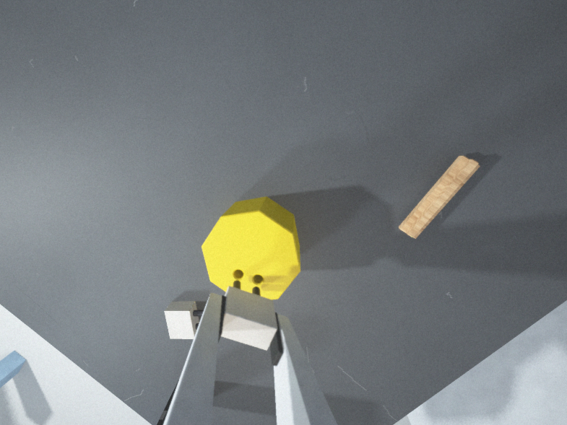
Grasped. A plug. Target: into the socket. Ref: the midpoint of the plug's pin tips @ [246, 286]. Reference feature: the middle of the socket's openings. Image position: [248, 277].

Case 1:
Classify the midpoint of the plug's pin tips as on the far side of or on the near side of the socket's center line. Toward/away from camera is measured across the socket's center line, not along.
Far side
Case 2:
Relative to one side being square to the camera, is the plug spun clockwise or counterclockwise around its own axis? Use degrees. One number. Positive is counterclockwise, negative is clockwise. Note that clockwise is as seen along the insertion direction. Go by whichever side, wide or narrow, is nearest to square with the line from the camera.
-21
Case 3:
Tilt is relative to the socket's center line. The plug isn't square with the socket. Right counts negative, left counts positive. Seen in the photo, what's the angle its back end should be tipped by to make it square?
11°
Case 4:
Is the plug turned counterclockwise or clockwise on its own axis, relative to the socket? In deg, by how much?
Clockwise, 10°
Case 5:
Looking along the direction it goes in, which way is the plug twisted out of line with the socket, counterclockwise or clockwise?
It's twisted 10° clockwise out of line.
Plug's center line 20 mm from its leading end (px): [246, 308]
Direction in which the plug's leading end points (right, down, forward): [0.00, -0.25, 0.97]
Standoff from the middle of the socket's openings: 3.8 mm
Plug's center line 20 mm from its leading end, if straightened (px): [239, 307]
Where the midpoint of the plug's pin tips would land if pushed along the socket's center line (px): [247, 283]
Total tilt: 11°
